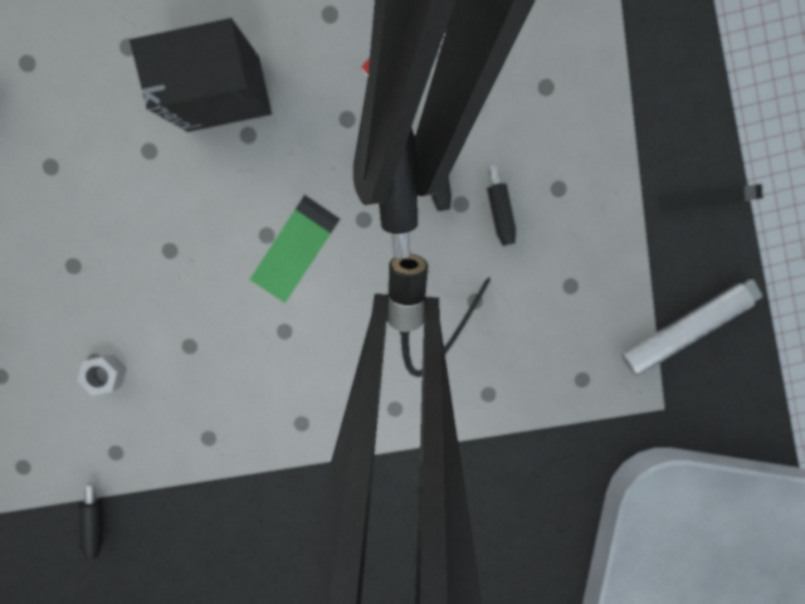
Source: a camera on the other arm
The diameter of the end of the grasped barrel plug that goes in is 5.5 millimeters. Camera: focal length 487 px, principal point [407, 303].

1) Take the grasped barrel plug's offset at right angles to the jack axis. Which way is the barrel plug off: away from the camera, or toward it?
toward
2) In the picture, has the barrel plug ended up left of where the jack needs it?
Yes
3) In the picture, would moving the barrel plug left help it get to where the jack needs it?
No
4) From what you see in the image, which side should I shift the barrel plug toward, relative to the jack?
The right
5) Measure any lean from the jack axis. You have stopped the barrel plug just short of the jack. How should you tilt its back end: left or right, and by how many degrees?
Right, 5.6°
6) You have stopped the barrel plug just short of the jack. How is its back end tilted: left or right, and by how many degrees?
Left, 5.6°
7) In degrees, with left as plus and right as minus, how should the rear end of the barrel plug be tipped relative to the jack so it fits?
-5.6°
